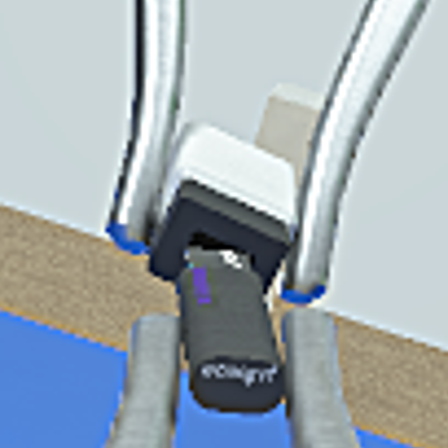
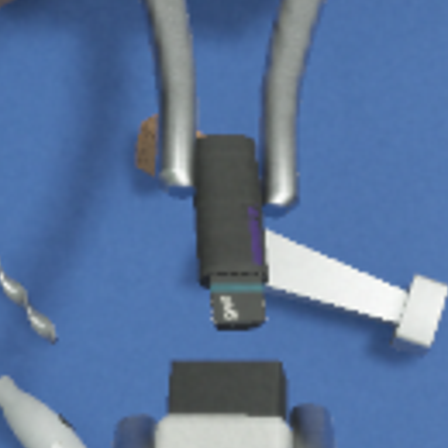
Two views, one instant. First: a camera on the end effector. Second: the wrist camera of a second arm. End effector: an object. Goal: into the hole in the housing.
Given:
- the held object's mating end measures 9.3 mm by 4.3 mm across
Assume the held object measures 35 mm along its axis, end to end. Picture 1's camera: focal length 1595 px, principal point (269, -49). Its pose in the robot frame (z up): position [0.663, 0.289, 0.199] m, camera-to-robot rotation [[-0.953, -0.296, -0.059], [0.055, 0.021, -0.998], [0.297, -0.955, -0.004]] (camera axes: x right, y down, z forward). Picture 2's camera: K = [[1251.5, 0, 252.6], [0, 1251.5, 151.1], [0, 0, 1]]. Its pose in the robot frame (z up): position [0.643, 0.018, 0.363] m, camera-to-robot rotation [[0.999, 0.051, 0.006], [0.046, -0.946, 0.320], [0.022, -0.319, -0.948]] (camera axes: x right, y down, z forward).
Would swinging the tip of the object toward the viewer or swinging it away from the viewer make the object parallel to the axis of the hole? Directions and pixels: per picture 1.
away

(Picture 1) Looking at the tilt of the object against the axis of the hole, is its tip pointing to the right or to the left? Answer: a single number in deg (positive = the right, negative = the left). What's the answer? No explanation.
-6.6

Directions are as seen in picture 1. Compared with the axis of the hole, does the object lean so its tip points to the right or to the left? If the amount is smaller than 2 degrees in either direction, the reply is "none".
left

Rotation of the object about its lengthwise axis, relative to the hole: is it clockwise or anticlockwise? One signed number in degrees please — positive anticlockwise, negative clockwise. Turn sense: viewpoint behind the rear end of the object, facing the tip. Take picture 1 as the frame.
+16.1

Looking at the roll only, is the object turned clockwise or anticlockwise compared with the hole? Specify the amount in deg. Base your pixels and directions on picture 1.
16.1 degrees anticlockwise

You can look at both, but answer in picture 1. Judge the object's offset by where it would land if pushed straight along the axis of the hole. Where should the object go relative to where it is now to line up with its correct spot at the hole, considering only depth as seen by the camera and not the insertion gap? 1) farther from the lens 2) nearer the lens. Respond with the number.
1

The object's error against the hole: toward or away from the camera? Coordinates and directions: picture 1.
Toward
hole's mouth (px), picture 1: (217, 258)
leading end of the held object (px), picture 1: (214, 263)
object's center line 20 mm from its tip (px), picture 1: (227, 328)
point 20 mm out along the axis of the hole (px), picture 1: (214, 311)
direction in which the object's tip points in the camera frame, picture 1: [-0.12, -0.24, 0.96]
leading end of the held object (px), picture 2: (238, 325)
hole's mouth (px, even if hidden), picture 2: (230, 373)
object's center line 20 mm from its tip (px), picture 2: (229, 220)
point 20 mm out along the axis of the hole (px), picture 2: (236, 262)
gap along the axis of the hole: 7.7 mm
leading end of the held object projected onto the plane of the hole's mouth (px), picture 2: (235, 369)
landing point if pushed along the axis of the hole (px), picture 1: (216, 244)

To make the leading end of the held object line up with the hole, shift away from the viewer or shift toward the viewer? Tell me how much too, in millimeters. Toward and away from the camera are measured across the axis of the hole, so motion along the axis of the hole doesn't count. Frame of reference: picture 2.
2.0 mm away
